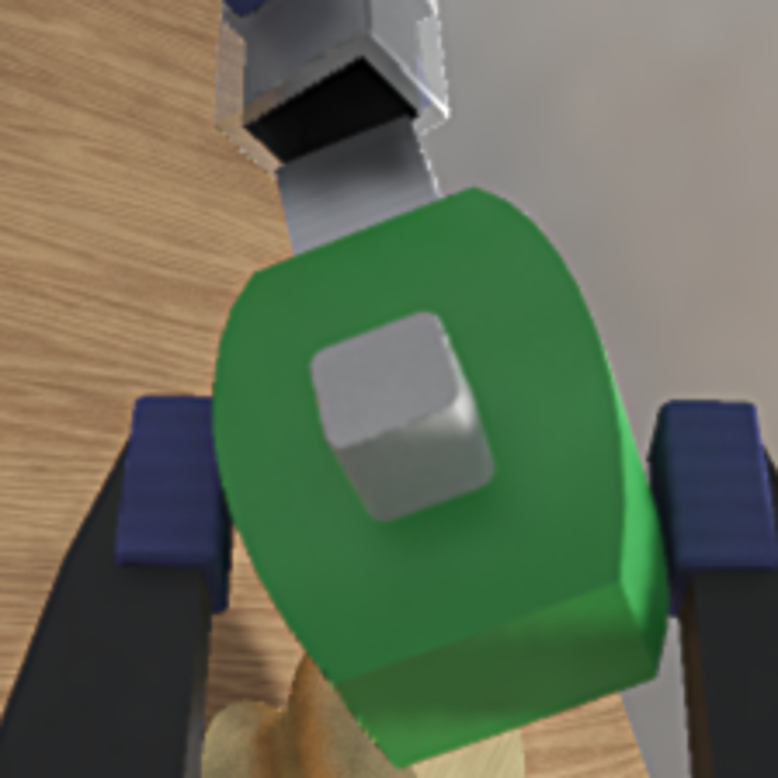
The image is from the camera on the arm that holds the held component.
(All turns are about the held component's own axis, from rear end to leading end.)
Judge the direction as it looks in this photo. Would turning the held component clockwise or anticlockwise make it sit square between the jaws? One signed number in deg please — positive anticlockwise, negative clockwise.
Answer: -19
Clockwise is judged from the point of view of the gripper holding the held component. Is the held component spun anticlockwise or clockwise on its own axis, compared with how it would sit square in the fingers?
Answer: Anticlockwise
